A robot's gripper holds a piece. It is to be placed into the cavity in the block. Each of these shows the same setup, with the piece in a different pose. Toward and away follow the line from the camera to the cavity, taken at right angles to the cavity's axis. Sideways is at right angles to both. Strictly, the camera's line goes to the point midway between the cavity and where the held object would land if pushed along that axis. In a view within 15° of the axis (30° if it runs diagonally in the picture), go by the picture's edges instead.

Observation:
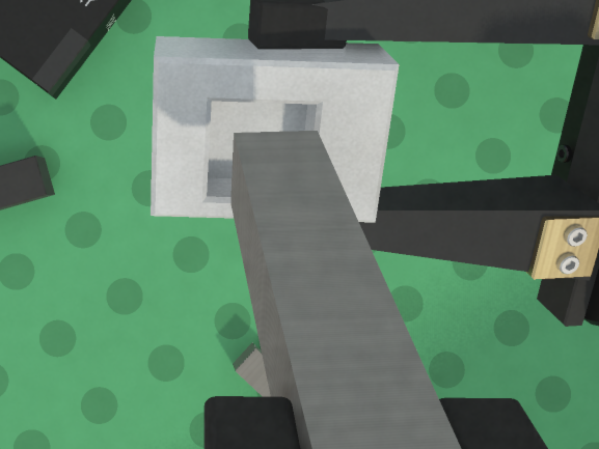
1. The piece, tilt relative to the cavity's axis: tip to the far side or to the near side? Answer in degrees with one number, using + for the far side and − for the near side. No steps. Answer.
-8.6

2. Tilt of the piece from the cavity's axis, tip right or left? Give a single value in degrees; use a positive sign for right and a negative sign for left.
-0.9
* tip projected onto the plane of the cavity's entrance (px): (262, 131)
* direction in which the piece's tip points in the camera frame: [-0.06, -0.52, 0.85]

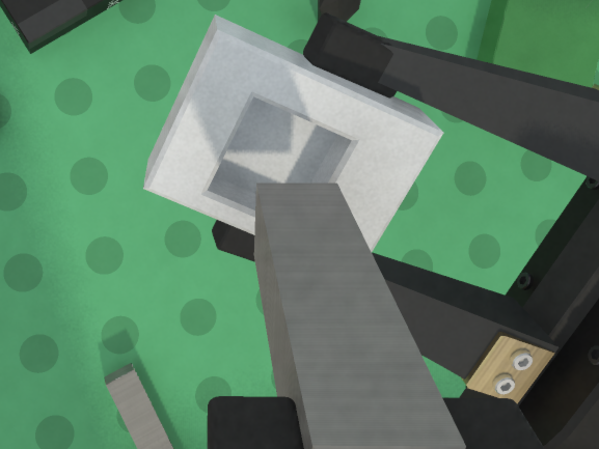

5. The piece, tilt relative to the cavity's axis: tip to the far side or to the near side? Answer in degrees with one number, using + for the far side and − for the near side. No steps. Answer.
0.3

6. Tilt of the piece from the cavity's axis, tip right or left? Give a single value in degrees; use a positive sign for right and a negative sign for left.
-0.2
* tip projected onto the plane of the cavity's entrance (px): (288, 198)
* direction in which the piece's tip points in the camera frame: [0.01, -0.35, 0.94]

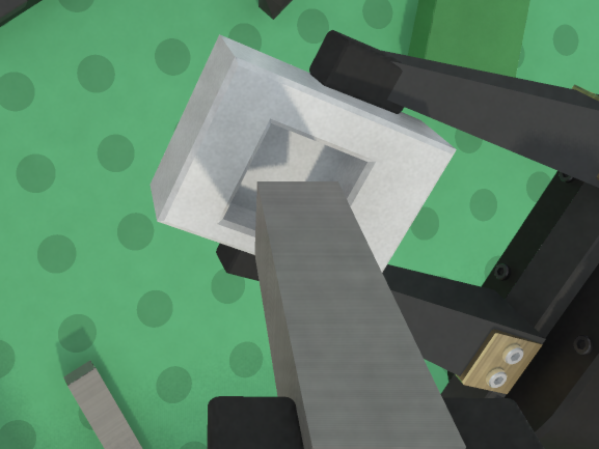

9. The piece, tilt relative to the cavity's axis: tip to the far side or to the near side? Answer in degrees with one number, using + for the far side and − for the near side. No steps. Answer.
6.2

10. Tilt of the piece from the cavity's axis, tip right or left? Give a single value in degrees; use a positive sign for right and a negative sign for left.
5.2
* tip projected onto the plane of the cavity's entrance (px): (288, 205)
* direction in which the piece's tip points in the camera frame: [0.01, -0.35, 0.94]

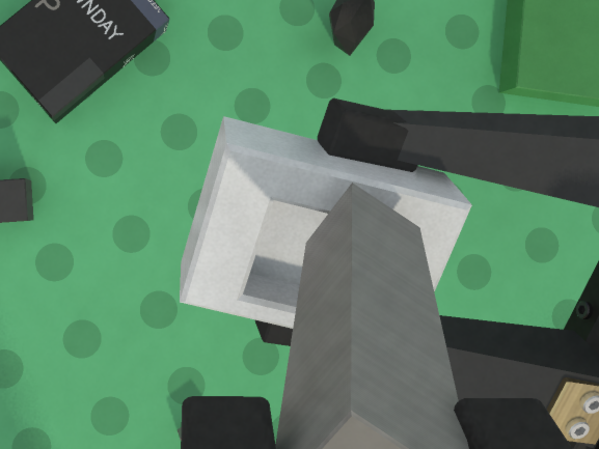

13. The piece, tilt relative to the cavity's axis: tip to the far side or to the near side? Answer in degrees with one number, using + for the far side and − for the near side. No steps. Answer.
7.0

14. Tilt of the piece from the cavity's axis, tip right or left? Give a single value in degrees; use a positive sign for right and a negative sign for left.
9.3
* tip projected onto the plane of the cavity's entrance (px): (357, 226)
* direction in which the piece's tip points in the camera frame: [0.21, -0.30, 0.93]

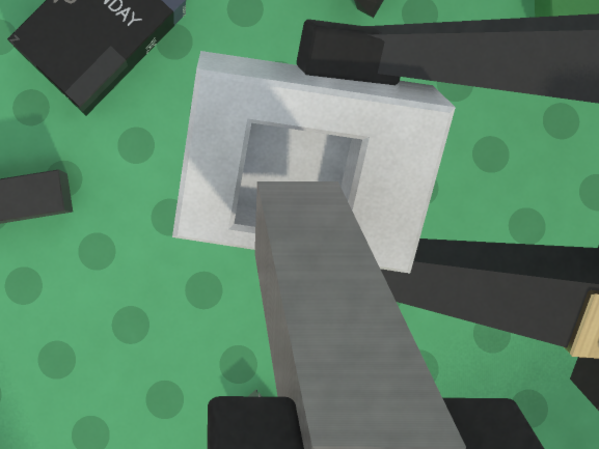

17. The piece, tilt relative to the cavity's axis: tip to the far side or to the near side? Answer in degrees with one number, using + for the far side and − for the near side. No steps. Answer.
-1.3

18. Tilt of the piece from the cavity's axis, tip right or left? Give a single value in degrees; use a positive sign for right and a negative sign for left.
-2.7
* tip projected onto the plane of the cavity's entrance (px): (292, 203)
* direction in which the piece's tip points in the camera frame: [0.01, -0.35, 0.94]
